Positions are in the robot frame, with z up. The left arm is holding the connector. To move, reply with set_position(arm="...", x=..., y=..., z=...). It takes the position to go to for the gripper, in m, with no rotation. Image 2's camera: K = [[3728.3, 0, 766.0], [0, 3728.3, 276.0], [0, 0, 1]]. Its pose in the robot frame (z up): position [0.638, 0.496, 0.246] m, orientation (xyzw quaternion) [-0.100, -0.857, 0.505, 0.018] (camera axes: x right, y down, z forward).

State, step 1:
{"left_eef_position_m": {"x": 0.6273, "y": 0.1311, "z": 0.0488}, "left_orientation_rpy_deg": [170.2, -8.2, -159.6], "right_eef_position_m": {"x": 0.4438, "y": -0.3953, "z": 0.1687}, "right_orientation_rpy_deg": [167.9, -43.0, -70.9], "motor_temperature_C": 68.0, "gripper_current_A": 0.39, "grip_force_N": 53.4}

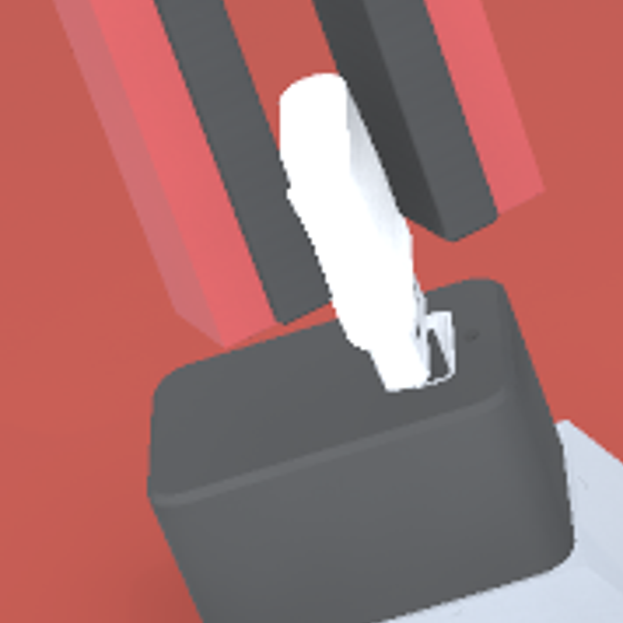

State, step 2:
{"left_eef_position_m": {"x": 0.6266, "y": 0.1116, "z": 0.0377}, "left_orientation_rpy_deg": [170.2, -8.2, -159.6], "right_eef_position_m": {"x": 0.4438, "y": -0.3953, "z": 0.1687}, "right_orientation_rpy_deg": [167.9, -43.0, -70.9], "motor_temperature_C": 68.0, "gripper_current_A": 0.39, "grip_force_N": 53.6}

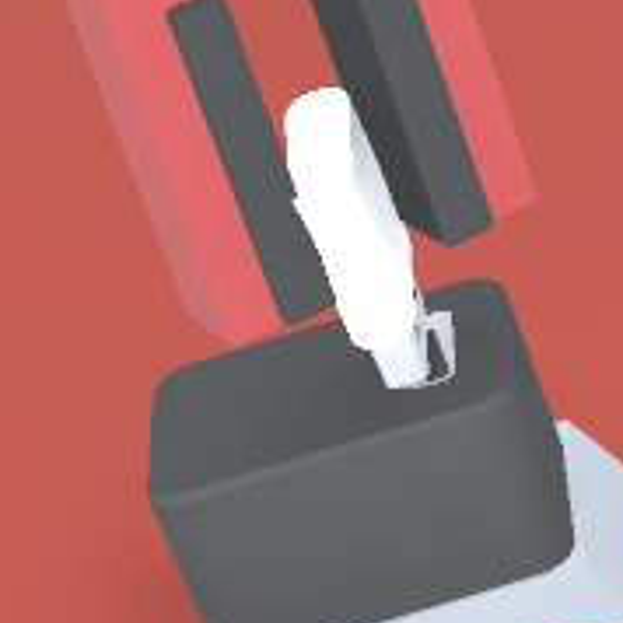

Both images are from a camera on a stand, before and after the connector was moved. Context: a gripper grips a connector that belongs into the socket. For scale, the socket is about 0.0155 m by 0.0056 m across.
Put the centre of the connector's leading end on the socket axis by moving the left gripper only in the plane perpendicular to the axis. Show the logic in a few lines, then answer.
Now at {"x": 0.6266, "y": 0.1116, "z": 0.0377}
Move by {"x": -0.0021, "y": -0.0007, "z": 0.0004}
x: 0.6266 - 0.0021 = 0.6245
y: 0.1116 - 0.0007 = 0.1109
z: 0.0377 + 0.0004 = 0.0381
Final answer: set_position(arm="left", x=0.6245, y=0.1109, z=0.0381)
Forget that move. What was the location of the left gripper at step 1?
{"x": 0.6273, "y": 0.1311, "z": 0.0488}
